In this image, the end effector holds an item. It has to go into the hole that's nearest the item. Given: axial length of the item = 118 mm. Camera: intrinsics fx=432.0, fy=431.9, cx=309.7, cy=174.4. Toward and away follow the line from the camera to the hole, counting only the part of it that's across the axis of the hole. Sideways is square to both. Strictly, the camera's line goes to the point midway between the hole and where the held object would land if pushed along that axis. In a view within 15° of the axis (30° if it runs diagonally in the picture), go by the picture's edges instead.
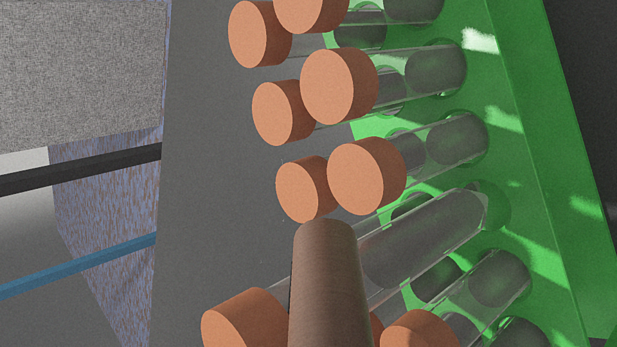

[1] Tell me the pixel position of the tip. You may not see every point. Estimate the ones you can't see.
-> [482, 198]
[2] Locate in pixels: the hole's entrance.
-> [480, 207]
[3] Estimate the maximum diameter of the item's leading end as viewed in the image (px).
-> 12 px
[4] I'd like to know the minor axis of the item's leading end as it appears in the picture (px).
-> 10 px
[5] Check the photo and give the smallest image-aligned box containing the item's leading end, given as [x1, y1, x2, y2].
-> [476, 193, 488, 204]
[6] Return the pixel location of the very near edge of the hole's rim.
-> [501, 194]
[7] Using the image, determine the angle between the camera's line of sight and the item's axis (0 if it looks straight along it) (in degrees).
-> 32°
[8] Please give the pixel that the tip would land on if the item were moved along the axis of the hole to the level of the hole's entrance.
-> [486, 196]
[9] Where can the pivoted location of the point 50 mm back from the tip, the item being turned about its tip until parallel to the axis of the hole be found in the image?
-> [409, 243]
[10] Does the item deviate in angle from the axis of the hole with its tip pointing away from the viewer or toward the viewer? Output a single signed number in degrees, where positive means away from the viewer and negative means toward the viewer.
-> -1
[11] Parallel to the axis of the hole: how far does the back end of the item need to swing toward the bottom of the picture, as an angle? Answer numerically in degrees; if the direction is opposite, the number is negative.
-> 0
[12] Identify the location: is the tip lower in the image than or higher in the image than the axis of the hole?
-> Higher
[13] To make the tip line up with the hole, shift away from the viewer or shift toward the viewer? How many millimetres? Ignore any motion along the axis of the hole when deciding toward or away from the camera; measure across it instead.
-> Away, 5.0 mm
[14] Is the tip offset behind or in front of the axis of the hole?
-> In front
